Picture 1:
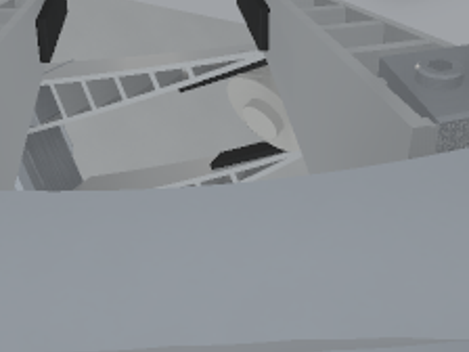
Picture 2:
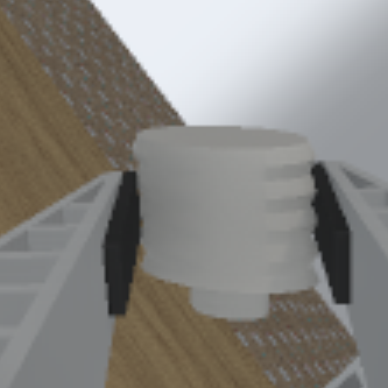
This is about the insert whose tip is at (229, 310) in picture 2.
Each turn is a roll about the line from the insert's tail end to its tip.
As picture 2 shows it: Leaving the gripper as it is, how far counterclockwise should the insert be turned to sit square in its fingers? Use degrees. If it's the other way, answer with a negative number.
27
